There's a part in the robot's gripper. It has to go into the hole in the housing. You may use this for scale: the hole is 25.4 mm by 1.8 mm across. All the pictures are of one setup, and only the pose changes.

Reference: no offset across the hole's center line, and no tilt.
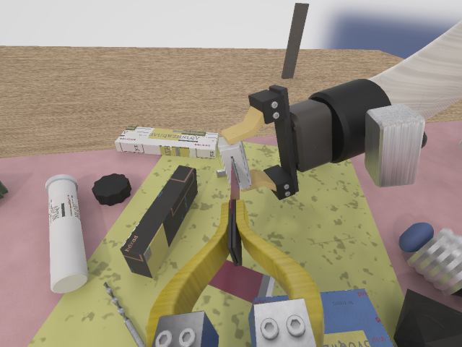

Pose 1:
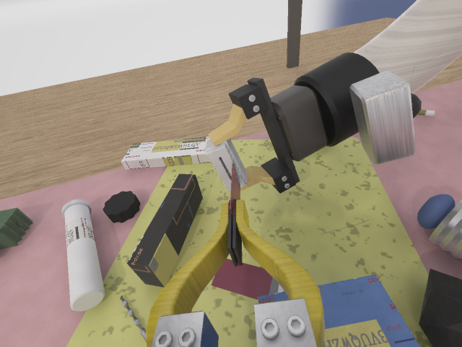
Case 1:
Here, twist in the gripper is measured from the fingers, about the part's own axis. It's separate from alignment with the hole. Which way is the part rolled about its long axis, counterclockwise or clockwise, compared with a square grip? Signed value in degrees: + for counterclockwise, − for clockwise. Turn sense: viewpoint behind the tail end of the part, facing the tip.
0

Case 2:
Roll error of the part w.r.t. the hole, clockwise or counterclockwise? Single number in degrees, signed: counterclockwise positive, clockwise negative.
-11

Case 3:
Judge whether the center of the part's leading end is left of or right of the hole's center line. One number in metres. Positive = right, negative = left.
0.0074

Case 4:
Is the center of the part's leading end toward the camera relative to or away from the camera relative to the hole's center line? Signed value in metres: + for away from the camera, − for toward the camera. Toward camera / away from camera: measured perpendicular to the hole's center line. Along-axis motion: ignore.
-0.0010

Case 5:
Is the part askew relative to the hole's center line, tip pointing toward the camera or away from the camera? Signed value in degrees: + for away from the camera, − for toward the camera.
-2
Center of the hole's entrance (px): [226, 170]

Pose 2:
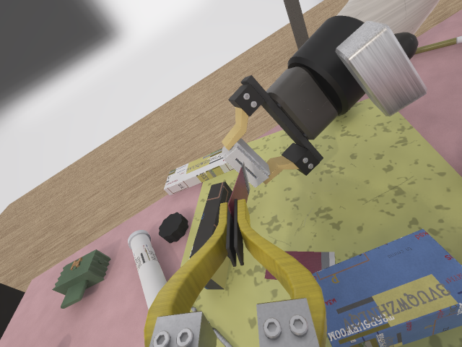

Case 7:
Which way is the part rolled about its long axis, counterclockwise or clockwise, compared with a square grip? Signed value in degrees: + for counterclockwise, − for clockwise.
0

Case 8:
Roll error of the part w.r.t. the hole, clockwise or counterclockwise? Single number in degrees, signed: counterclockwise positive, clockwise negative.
-31

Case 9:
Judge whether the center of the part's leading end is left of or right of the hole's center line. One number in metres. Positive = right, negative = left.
-0.0002

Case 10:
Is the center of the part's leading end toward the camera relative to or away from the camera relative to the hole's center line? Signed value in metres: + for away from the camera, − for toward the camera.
-0.0003

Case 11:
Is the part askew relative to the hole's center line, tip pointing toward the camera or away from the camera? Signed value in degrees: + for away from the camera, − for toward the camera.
4
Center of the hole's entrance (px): [246, 168]

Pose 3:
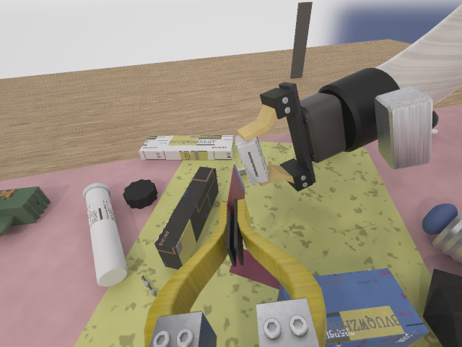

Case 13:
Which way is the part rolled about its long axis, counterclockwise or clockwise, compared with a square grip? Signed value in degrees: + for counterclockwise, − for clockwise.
7

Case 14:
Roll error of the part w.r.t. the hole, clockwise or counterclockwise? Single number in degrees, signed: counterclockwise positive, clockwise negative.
1

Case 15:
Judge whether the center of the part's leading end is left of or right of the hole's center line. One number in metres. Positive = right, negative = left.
-0.0116

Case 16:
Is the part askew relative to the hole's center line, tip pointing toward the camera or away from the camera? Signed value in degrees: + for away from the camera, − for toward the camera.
3
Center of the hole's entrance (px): [253, 165]

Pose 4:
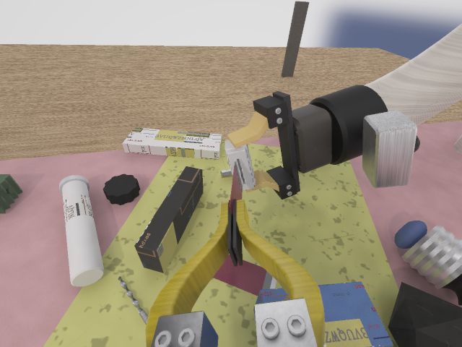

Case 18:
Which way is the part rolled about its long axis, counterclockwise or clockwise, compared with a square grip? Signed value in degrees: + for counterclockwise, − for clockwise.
0

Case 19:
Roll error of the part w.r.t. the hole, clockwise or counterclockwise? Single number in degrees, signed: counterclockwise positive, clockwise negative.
0

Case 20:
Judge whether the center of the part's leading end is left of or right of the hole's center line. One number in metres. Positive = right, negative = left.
-0.0020

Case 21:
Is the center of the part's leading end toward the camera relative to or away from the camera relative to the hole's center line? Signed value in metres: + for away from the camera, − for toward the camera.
-0.0067

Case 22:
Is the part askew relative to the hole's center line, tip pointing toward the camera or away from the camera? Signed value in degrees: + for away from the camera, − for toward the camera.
2
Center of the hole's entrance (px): [241, 172]

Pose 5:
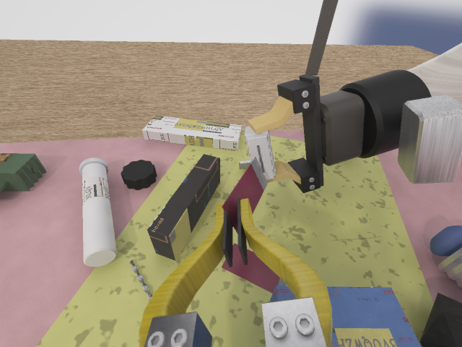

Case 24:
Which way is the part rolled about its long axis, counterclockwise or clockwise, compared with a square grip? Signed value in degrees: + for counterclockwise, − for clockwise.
13

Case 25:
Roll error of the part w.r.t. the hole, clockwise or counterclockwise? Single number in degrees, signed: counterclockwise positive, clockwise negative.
13

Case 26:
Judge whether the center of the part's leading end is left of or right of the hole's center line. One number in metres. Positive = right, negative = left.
0.0003

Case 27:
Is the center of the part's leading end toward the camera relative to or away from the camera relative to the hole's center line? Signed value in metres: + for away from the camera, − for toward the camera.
0.0036

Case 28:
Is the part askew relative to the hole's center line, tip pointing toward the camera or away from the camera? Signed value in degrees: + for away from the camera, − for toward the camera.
-2
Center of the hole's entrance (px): [261, 160]

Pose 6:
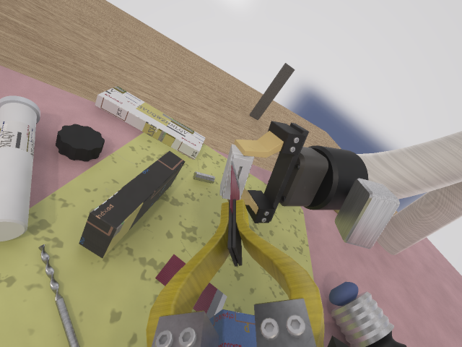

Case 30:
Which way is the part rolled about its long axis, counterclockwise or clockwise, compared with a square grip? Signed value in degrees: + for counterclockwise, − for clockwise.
0

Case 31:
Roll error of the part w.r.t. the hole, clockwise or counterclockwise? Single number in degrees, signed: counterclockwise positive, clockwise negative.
29

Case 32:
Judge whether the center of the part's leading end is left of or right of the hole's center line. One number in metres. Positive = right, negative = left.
-0.0003

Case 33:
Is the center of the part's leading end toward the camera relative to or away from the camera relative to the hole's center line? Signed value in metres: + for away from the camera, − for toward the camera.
-0.0086

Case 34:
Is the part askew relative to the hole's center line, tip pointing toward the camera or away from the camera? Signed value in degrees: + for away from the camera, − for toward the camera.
-4
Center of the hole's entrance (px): [236, 180]

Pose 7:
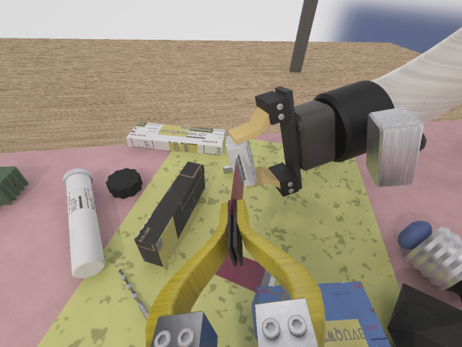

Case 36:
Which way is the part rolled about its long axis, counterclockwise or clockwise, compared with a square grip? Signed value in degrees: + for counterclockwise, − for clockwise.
0

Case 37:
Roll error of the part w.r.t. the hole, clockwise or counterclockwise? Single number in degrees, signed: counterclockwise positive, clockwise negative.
0

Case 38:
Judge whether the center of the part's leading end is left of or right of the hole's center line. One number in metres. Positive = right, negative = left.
-0.0011

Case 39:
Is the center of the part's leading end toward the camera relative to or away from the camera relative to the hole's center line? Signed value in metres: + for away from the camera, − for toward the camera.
-0.0070

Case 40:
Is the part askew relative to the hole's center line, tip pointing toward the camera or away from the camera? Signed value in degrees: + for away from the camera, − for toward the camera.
-2
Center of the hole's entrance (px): [241, 168]
